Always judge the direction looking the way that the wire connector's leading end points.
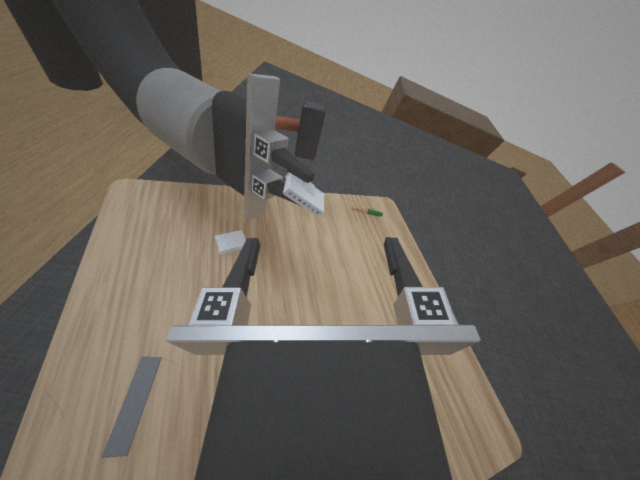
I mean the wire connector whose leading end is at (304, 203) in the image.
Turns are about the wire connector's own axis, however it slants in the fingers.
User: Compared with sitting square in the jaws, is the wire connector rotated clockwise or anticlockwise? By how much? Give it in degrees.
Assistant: 26° anticlockwise
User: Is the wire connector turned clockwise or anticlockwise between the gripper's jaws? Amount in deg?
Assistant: 26° anticlockwise
